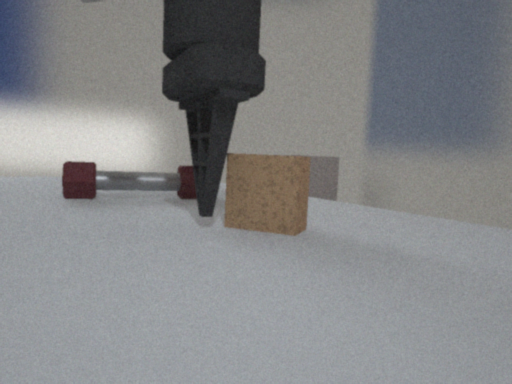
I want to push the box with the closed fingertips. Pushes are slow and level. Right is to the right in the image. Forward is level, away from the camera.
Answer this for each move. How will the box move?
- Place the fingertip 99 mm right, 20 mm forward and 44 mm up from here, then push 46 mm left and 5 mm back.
It slides along with almost no turn.
